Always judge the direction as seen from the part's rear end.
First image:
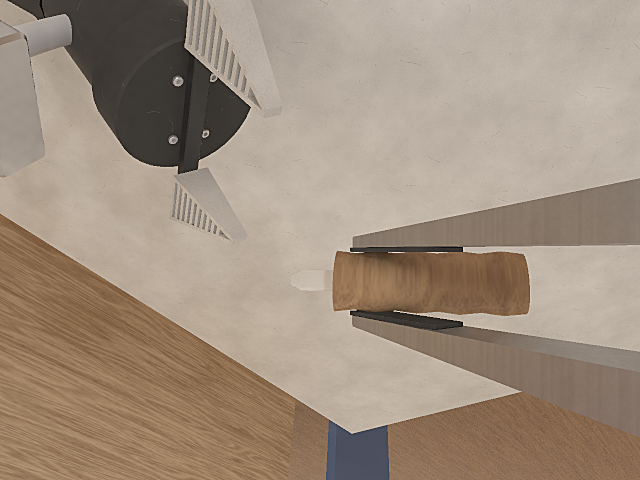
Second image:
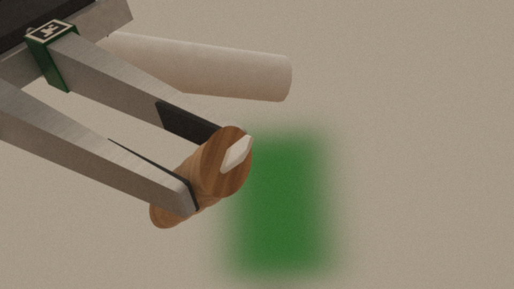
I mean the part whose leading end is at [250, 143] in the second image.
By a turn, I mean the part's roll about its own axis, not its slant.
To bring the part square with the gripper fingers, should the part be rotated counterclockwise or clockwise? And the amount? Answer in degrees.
counterclockwise, 25 degrees
